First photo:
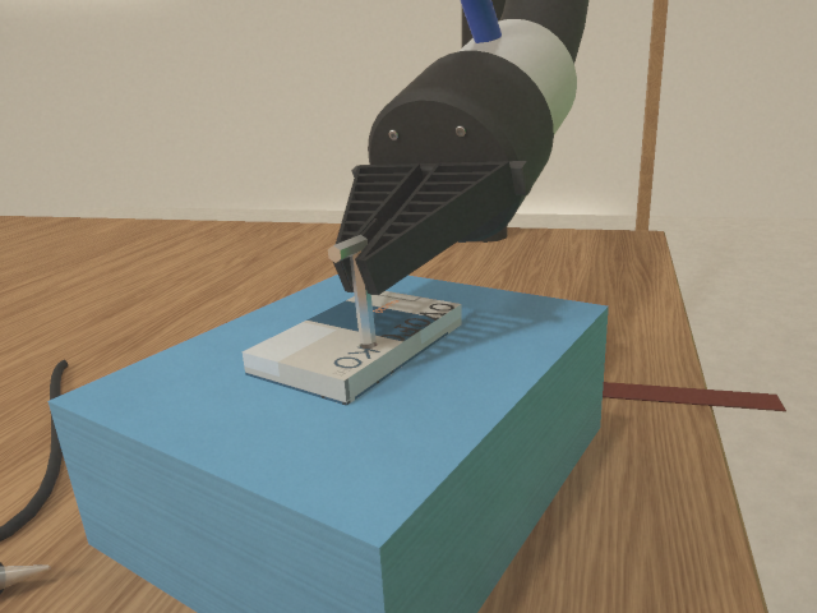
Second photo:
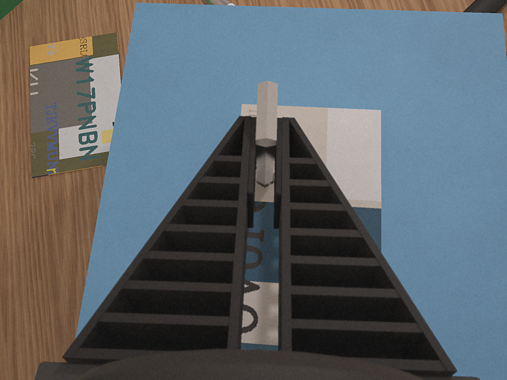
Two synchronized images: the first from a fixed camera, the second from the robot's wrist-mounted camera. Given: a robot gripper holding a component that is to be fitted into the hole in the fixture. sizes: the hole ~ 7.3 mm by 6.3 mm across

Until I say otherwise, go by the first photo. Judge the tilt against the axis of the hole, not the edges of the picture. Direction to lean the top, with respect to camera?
Toward the camera.
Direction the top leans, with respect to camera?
Away from the camera.
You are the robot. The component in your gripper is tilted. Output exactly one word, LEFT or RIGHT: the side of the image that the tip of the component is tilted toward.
RIGHT
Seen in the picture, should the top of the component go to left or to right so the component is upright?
right
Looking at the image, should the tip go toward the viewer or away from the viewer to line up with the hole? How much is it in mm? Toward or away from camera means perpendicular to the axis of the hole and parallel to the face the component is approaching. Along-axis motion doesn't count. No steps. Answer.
away, 0.1 mm
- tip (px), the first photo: [368, 342]
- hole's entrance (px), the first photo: [368, 344]
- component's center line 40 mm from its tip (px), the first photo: [356, 245]
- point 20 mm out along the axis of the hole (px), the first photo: [364, 298]
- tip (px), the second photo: [264, 176]
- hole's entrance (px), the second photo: [265, 177]
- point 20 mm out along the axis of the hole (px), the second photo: [262, 158]
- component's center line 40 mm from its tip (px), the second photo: [266, 131]
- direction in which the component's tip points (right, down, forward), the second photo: [0.00, 0.29, 0.96]
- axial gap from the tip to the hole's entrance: 1.2 mm
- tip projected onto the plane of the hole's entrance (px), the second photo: [265, 177]
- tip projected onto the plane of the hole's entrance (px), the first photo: [368, 344]
